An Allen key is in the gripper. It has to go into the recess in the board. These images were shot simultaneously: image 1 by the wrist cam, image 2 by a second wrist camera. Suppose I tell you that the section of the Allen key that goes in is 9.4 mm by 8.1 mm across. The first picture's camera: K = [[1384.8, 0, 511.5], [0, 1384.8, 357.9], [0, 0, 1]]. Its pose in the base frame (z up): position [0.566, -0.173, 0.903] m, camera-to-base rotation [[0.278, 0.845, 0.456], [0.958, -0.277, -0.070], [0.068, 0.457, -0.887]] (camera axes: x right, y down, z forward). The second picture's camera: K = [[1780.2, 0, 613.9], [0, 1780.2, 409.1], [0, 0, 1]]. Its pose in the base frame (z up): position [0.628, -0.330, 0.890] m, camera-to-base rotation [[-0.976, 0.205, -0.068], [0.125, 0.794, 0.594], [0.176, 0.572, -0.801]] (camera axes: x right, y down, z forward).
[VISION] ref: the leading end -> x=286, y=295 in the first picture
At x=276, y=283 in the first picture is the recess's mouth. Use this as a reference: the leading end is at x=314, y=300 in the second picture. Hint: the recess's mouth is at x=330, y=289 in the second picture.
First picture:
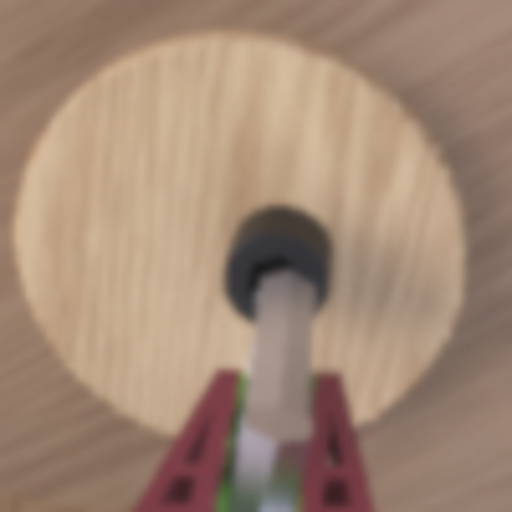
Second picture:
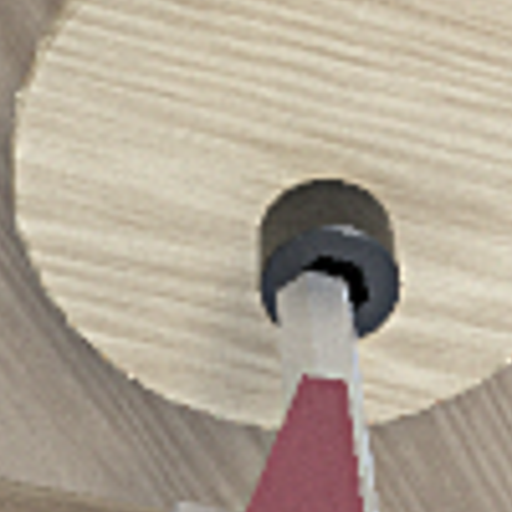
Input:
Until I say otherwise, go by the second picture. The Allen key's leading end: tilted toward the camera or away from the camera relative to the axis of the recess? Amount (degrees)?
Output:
toward, 2.4°
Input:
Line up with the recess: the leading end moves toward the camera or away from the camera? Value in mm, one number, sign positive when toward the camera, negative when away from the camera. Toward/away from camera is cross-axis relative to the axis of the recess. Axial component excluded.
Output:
1.2
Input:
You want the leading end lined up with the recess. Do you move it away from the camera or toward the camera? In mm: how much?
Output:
toward, 1.2 mm
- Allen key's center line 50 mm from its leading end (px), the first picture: x=270, y=459
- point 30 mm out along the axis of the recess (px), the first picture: x=257, y=374
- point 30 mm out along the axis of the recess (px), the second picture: x=344, y=436
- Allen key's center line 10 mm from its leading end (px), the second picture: x=319, y=349
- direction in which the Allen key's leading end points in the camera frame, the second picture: [-0.19, -0.60, 0.77]
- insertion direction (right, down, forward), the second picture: [-0.18, -0.57, 0.80]
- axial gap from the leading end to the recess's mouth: 0.3 mm
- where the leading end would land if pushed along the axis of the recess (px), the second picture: x=314, y=299
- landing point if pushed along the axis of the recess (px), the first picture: x=286, y=294
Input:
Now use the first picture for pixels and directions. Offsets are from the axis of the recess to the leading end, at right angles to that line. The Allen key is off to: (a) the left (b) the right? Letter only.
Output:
b
